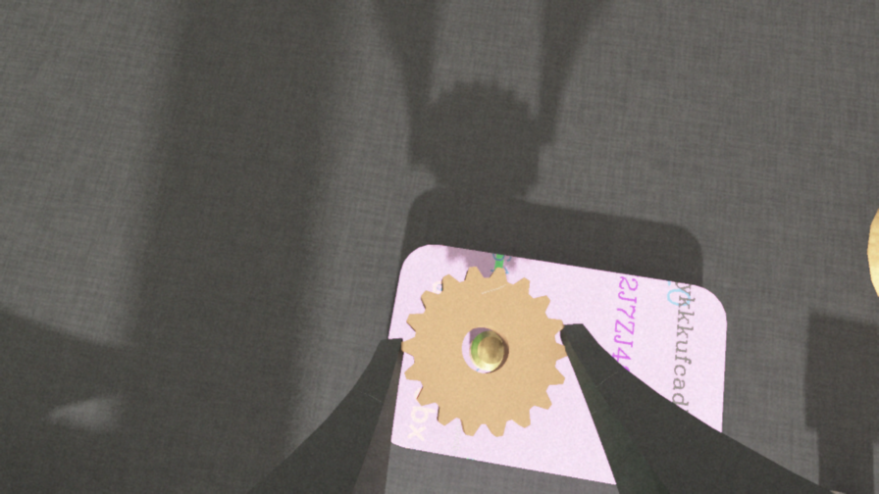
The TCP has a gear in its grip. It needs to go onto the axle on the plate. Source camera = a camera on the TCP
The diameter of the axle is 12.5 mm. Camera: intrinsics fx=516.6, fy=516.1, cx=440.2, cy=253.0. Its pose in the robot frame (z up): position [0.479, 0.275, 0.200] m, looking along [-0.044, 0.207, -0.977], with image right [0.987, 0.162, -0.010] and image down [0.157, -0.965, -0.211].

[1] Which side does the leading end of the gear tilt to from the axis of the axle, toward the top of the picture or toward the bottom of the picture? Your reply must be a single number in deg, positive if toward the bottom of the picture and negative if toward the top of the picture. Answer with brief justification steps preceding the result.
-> Leading end at [481, 349]
10 mm back along its center line: [486, 348]
If it were straight, that would be at [484, 348]
The difference has a component of 0.2 px toward the top of the picture
At about 3.78 px/mm, that's 0.2 / 3.78 = 0.1 mm
Its tail end leans asin(0.1 / 10) = 1° that way, so its leading end points toward the bottom of the picture
Answer: 1
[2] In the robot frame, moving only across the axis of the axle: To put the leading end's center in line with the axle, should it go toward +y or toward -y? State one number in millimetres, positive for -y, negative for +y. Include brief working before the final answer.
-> Move to the right ≈ 3.8 mm, along [0.99, 0.16, 0.00]
Move toward the bottom of the picture ≈ -0.3 mm, along [0.16, -0.99, 0.00]
y: 3.8 × 0.16 + -0.3 × -0.99 = 0.9 mm
Answer: -0.9
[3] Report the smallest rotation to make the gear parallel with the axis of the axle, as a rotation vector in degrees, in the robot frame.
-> [1, -4, 0]
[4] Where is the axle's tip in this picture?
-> [491, 350]
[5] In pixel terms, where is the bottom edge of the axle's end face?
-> [491, 364]
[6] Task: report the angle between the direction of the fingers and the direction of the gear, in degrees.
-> 29 degrees
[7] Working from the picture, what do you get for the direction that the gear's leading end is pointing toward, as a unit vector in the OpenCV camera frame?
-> [-0.06, 0.22, 0.97]
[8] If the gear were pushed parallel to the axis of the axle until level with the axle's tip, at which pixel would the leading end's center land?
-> [478, 351]
